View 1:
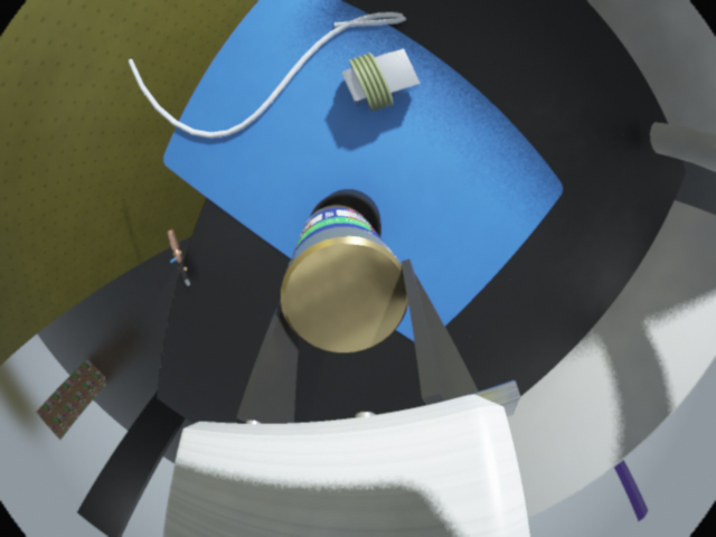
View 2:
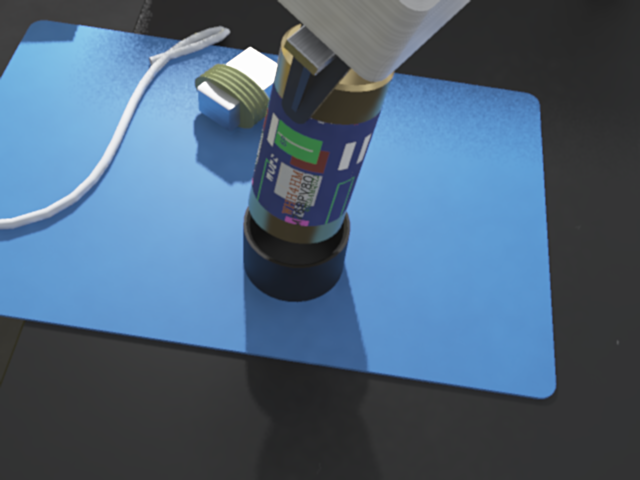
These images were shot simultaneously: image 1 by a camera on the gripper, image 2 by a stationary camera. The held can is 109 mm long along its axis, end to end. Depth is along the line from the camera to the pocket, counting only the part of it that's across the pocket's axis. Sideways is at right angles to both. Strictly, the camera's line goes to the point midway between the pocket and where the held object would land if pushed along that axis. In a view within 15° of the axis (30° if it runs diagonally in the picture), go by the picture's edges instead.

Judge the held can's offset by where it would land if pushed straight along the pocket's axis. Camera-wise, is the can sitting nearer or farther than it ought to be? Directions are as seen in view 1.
farther
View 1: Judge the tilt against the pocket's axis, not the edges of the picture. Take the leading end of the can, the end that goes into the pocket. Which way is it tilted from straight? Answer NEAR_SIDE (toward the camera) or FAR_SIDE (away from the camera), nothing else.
FAR_SIDE
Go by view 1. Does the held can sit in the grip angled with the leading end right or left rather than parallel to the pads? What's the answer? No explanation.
Left
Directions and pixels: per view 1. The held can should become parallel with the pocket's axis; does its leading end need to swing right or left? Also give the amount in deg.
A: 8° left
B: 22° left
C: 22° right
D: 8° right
D
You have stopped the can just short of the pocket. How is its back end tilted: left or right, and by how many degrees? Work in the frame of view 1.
Right, 8°
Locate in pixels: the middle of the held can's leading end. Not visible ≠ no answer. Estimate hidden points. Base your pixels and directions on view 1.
(336, 239)
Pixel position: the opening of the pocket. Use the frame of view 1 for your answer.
(344, 230)
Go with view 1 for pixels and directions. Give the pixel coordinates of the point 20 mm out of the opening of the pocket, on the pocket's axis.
(341, 236)
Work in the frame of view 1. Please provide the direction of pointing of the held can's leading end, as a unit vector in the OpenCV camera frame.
[-0.11, -0.35, 0.93]
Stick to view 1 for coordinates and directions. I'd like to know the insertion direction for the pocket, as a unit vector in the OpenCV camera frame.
[0.06, -0.38, 0.92]
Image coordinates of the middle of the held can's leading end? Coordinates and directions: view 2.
(295, 209)
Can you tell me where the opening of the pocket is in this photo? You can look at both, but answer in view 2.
(297, 223)
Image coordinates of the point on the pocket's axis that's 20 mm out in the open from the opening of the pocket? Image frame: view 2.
(299, 202)
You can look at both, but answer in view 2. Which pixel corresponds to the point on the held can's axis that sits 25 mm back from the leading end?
(304, 178)
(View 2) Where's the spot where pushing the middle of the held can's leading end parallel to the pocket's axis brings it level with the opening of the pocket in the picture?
(293, 229)
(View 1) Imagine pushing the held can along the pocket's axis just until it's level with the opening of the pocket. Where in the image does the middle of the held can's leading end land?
(339, 233)
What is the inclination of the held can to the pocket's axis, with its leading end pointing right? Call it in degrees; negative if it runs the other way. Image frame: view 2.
-7
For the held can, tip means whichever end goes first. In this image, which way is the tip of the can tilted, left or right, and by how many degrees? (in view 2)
Left, 7 degrees
